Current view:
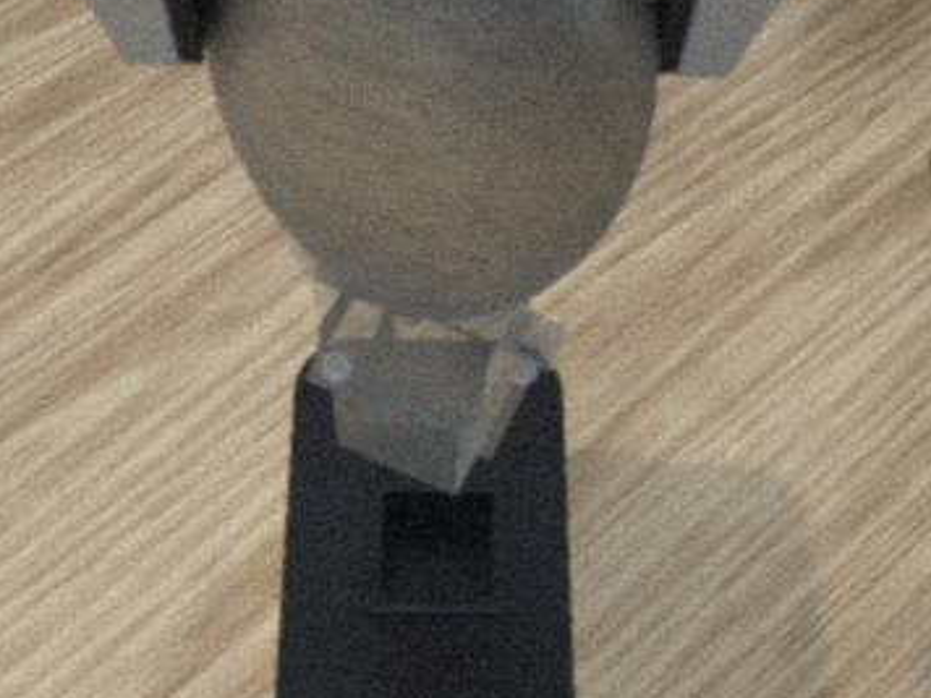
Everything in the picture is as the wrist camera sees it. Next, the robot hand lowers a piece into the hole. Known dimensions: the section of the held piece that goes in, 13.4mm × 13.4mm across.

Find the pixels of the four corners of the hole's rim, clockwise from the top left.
x=382, y=490, x=493, y=492, x=494, y=595, x=379, y=594
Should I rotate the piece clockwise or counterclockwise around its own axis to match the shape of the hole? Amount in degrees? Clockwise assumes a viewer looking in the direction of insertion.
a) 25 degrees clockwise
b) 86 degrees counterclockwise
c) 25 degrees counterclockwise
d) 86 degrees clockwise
c
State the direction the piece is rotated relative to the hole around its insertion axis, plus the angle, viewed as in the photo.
clockwise, 25°
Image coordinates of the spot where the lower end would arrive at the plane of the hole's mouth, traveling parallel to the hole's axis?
x=422, y=532
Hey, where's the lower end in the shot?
x=424, y=420
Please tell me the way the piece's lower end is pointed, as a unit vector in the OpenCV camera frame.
[-0.03, 0.48, 0.88]
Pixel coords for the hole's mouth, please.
x=437, y=542
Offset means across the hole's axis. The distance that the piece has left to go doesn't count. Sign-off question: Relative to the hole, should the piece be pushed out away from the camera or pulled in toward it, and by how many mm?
In toward the camera, 1.3 mm
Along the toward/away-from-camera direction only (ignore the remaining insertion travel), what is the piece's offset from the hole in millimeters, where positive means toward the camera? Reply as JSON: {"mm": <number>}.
{"mm": -1.3}
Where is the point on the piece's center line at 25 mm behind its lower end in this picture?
x=426, y=291
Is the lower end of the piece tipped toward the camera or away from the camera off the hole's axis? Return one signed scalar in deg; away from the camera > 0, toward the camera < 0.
1
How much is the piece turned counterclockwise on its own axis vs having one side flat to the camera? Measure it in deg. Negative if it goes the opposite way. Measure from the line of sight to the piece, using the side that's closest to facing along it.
-25
